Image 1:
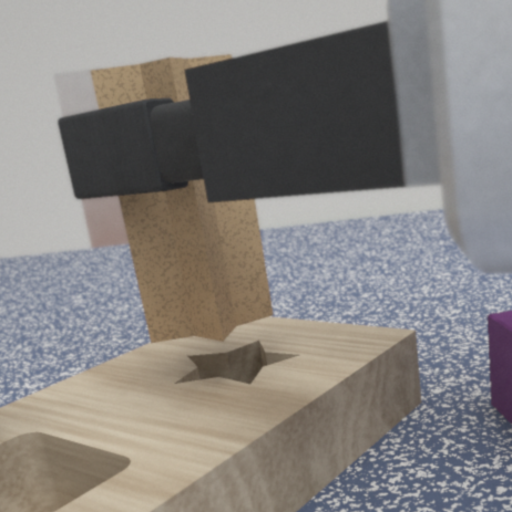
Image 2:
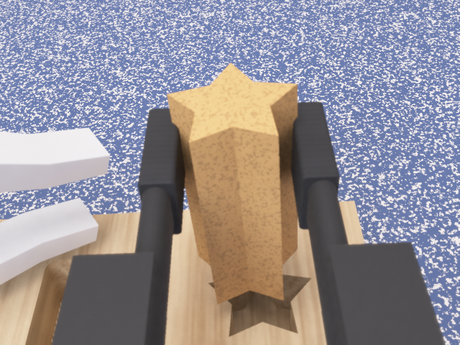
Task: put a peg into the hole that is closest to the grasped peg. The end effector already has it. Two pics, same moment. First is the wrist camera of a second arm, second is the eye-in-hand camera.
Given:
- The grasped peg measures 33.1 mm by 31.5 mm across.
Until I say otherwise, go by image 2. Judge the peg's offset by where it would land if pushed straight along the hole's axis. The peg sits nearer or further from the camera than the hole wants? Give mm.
Further, 3.2 mm.
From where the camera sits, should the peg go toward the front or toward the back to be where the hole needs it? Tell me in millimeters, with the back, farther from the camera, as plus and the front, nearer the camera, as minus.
-3.2 mm
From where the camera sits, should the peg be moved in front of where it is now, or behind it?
in front
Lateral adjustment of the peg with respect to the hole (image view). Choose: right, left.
Right
